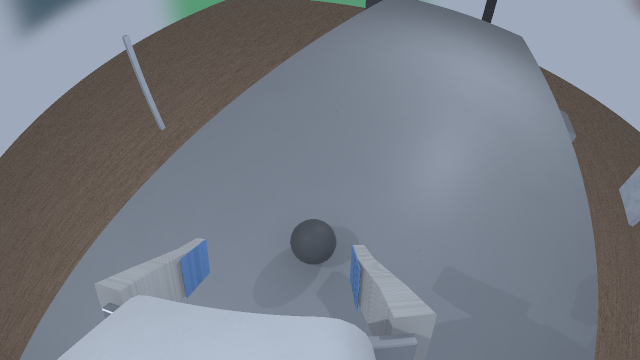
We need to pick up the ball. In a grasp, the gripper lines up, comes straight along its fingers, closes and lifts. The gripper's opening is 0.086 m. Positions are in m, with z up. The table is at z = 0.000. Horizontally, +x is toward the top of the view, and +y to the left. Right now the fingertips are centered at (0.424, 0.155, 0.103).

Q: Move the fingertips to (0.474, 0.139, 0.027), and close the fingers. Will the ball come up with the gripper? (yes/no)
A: yes

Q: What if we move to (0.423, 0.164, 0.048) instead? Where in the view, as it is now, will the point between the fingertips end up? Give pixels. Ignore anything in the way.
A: (274, 288)

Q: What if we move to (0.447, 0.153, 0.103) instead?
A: (282, 226)
